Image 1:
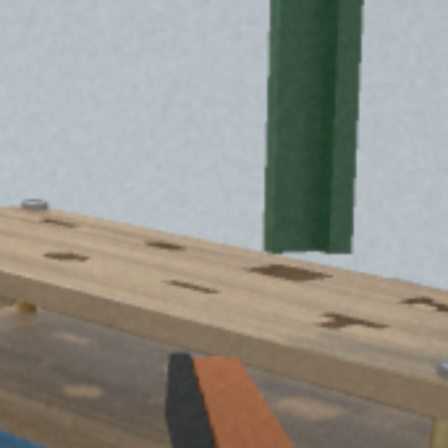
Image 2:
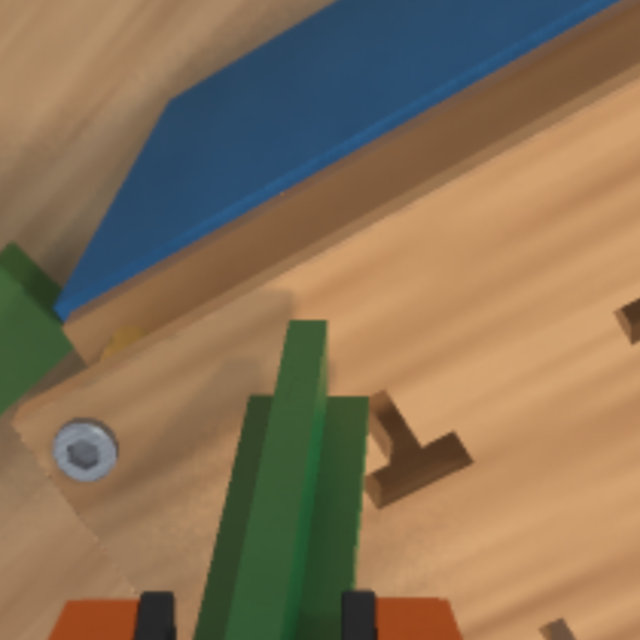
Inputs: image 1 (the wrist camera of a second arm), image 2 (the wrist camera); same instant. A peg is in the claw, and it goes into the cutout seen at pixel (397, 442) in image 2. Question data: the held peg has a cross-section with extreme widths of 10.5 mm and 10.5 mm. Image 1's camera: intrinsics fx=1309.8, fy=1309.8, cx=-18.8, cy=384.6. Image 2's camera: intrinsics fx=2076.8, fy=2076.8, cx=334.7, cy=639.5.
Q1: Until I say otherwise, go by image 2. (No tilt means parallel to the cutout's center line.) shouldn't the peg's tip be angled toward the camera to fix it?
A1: yes

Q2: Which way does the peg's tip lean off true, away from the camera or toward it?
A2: Away

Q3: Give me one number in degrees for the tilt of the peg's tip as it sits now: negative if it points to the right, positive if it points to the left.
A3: +2°

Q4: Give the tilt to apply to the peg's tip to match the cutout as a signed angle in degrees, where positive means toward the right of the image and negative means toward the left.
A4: +2°

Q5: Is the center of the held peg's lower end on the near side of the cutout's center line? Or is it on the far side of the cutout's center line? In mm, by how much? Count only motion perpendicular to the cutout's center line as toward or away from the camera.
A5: 10.5 mm to the near side

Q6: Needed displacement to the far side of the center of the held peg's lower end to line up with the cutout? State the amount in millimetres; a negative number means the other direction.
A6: +10.5

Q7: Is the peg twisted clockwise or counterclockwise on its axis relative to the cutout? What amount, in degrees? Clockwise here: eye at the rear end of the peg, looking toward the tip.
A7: 31° clockwise

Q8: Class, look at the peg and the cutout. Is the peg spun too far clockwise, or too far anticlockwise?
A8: clockwise

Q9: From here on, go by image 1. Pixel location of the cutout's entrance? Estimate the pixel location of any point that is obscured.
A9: [341, 323]

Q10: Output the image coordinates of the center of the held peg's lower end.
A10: [301, 250]

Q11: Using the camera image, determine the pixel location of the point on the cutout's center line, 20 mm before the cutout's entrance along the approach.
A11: [360, 194]

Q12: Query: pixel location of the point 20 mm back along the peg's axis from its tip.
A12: [306, 110]

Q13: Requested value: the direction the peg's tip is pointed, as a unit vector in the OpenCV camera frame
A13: [0.02, 0.97, 0.24]

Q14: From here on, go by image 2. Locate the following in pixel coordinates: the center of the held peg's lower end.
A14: [308, 377]

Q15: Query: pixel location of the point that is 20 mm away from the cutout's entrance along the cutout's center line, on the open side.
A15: [380, 542]

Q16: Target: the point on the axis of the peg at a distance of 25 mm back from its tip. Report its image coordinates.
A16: [290, 487]

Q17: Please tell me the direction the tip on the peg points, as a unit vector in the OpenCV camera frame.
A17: [0.04, -0.45, 0.89]

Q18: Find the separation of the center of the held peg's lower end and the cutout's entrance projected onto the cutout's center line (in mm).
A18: 12.3

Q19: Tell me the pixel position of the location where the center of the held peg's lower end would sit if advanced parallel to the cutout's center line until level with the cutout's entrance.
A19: [323, 322]

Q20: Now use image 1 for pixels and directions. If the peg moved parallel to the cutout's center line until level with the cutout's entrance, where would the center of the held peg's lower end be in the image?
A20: [290, 333]

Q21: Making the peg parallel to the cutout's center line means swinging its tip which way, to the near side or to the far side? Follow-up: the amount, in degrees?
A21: 1° to the far side

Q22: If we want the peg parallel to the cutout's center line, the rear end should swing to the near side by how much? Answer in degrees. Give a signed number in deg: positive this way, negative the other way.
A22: +1
